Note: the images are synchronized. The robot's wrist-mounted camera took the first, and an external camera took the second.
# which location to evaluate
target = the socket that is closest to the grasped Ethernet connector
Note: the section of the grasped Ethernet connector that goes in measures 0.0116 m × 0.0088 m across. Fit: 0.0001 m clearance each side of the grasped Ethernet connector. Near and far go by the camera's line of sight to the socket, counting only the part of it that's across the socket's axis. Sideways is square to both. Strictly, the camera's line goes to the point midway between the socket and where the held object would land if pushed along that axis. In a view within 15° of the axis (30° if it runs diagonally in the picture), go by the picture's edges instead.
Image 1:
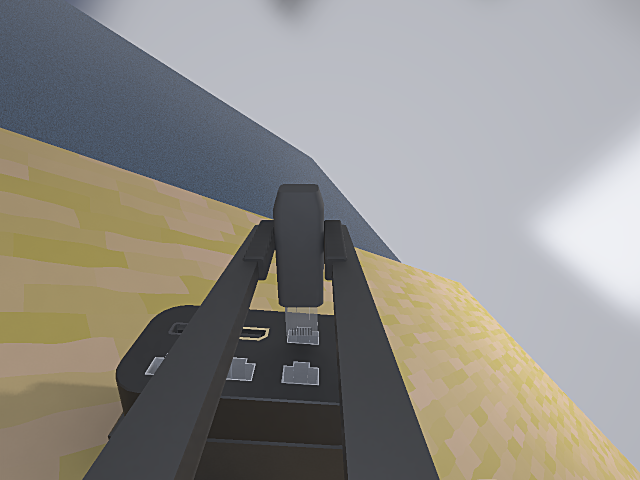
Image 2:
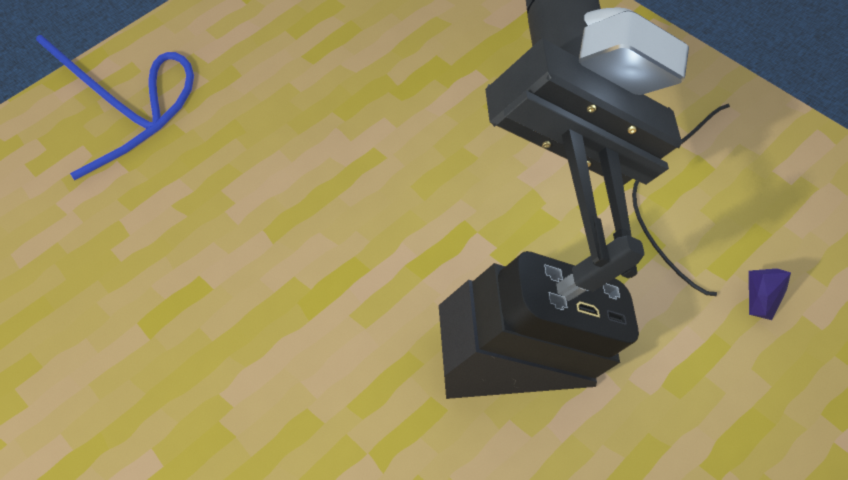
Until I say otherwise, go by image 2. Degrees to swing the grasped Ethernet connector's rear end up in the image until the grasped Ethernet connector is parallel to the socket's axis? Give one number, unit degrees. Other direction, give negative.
3
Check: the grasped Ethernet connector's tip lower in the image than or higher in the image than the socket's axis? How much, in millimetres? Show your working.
Leading end at (564, 291), socket at (558, 300)
Gap along the axis ≈ 5.5 mm
Pushed straight in, it lands at (558, 296)
Its miss has a component of 3.1 px up in the image
Scale that way ≈ 1.75 px/mm
Offset = 3.1 / 1.75 = 1.8 mm
Final answer: higher, 1.8 mm
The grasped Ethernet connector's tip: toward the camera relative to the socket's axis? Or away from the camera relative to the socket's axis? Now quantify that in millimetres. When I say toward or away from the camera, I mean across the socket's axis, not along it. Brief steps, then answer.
Image 2: leading end at (564, 291), socket at (558, 300)
Image 1: leading end at (302, 330), socket at (303, 337)
Let g be the gap along the axis, d the offset away from image 2's camera, and s the offset downward in image 2
s ≈ -1.7 mm
In image 2 it looks 5.7 mm out along the axis: 0.78 g + 0.63 d = 5.7
In image 1 it looks 2.3 mm out along the axis: 0.76 g - 0.43 d + 0.49 s = 2.3
Solving: g = 5.4 mm, d = 2.3 mm
Final answer: away, 2.3 mm
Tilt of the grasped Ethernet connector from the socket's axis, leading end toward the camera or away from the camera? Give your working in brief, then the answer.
If it were straight, the grasped Ethernet connector would be seen about 51° from end-on
It's seen about 55° from end-on
Its rear end leans 55 - 51 = 4° away from the camera, so its leading end points toward the camera
Final answer: toward
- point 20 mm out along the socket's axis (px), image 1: (306, 294)
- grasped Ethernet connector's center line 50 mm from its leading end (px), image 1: (299, 205)
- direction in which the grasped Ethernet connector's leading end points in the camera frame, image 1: [0.00, 0.91, 0.41]
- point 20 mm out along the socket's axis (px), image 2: (580, 283)
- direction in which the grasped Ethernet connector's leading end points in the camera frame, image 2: [-0.60, 0.48, 0.64]
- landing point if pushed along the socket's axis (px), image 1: (301, 341)
